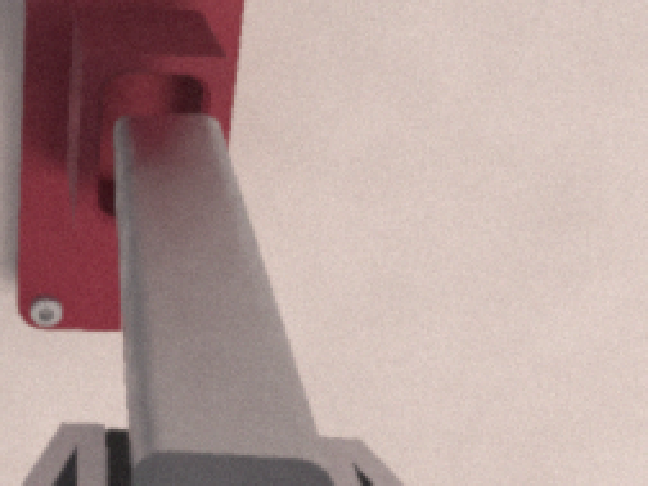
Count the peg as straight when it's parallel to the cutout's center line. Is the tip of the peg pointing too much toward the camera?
No
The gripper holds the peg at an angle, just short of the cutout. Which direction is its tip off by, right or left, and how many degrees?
Right, 4.7 degrees
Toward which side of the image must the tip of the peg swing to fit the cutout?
Left
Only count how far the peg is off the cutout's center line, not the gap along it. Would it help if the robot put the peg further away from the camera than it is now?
Yes
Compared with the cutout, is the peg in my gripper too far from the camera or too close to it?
It's too close to the camera.
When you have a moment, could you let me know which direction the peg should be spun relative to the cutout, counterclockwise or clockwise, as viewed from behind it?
Clockwise
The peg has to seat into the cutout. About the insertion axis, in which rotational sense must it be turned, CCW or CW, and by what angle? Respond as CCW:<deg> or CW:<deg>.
CW:5.2
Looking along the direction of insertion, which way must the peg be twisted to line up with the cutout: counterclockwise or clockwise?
clockwise
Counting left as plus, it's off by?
-0.7 mm
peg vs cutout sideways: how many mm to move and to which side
0.7 mm, left
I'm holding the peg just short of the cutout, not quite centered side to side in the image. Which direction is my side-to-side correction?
Leftward.
